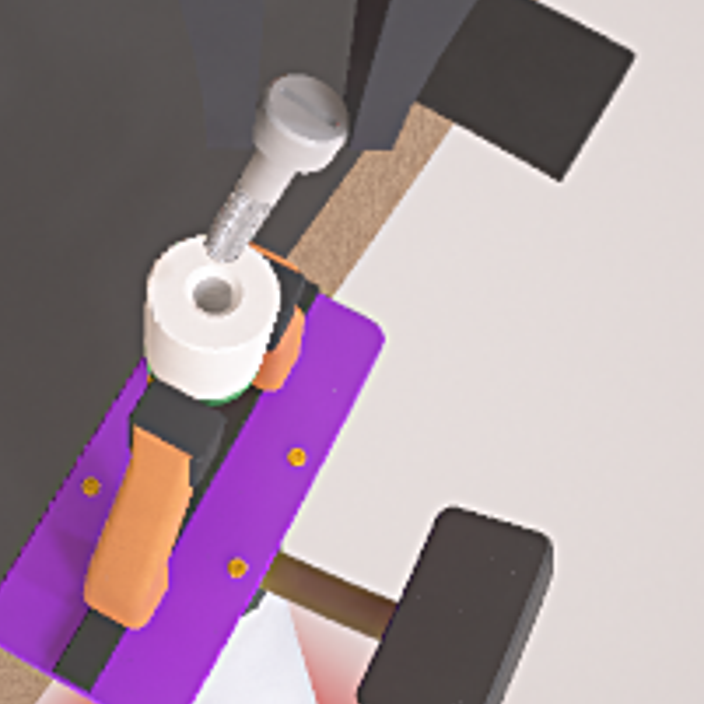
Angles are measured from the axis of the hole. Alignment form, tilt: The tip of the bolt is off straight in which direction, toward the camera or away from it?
The tip is off straight by 3° toward the camera.
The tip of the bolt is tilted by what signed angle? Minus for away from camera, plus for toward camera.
+3°
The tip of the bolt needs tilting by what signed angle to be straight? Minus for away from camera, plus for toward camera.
-3°
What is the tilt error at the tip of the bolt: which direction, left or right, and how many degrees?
Left, 13°
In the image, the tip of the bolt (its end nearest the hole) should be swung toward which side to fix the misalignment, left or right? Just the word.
right
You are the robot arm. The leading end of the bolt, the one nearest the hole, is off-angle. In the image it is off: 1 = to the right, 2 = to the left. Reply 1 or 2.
2
